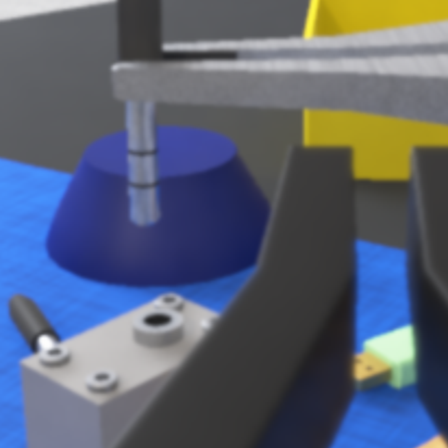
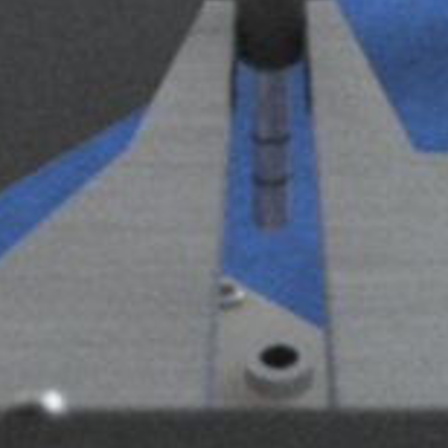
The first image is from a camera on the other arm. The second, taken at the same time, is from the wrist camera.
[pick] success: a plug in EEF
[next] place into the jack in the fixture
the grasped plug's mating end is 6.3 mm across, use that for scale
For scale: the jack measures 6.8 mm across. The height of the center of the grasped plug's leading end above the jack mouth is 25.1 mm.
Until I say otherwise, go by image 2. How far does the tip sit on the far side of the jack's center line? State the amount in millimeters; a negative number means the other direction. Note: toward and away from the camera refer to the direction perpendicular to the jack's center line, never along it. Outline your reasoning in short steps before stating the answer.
Image 2: tip at [270, 224], jack at [279, 357]
Image 1: tip at [145, 221], jack at [157, 320]
Let g be the gap along the axis, d the offset away from image 2's camera, and s the offset to the right in image 2
s ≈ -0.8 mm
In image 2 it looks 20.8 mm out along the axis: 0.79 g + 0.62 d = 20.8
In image 1 it looks -1.8 mm across the axis (right is positive): -1.0 d + 0.05 s = -1.8
Solving: g = 24.9 mm, d = 1.8 mm
=> +1.8

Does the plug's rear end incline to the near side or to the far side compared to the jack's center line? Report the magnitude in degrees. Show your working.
If it were straight, the plug would be seen about 58° from end-on
It's seen about 57° from end-on
Its rear end leans 58 - 57 = 1° to the near side, so its tip points to the far side
=> Near side, 1°

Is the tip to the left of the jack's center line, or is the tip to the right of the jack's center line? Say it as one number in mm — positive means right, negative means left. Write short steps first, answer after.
Tip at [270, 224], jack at [279, 357]
Gap along the axis ≈ 25.1 mm
Pushed straight in, it lands at [274, 350]
Its miss has a component of 4.8 px left
Scale that way ≈ 5.91 px/mm
Offset = 4.8 / 5.91 = 0.8 mm
=> -0.8
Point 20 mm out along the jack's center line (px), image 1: [154, 240]
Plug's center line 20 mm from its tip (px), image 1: [142, 136]
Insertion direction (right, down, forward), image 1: [0.00, 0.94, 0.33]
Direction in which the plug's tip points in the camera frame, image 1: [-0.02, 0.95, 0.30]
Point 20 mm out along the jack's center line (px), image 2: [276, 257]
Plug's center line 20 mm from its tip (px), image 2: [270, 115]
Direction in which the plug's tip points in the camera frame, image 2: [0.00, 0.92, 0.40]
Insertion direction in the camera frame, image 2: [0.02, 0.92, 0.39]
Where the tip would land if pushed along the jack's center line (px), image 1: [149, 322]
